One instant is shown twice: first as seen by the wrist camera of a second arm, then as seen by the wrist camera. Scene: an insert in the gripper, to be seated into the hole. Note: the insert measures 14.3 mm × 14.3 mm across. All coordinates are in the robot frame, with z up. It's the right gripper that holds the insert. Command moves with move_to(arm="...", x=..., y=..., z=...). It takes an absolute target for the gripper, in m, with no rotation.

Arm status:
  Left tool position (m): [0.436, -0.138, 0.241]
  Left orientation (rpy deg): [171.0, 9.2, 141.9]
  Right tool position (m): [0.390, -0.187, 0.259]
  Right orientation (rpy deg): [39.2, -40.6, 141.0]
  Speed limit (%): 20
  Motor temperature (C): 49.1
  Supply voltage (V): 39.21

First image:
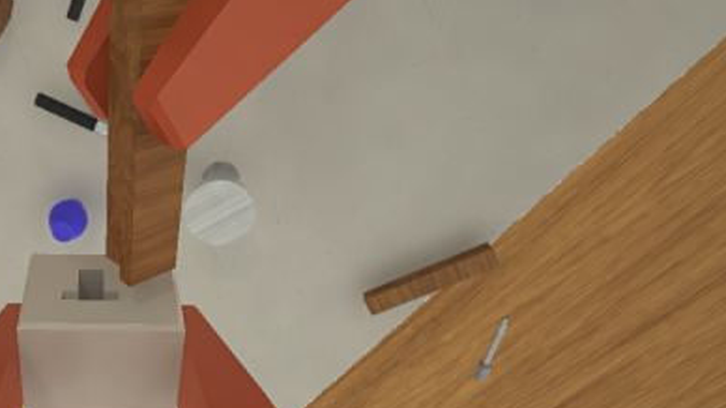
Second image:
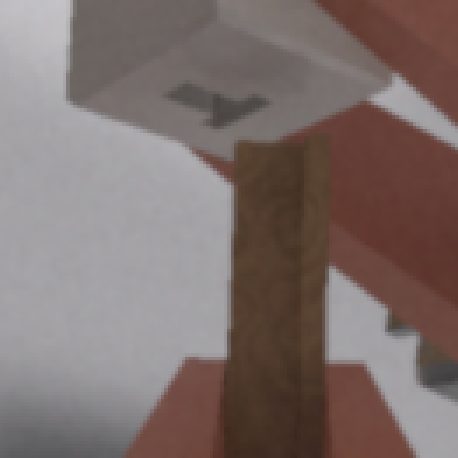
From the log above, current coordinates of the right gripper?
[0.390, -0.187, 0.259]
